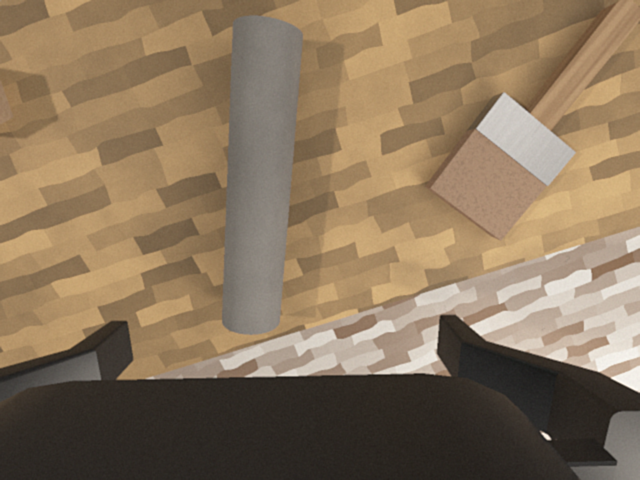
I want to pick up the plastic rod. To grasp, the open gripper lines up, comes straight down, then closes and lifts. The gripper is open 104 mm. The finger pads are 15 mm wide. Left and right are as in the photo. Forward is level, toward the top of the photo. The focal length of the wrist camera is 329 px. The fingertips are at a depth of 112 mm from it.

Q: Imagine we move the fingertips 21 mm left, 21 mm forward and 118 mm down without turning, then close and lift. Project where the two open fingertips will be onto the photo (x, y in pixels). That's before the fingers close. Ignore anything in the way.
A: (190, 219) and (345, 217)

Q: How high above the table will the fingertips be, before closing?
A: 9 mm

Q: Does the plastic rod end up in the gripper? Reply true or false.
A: true
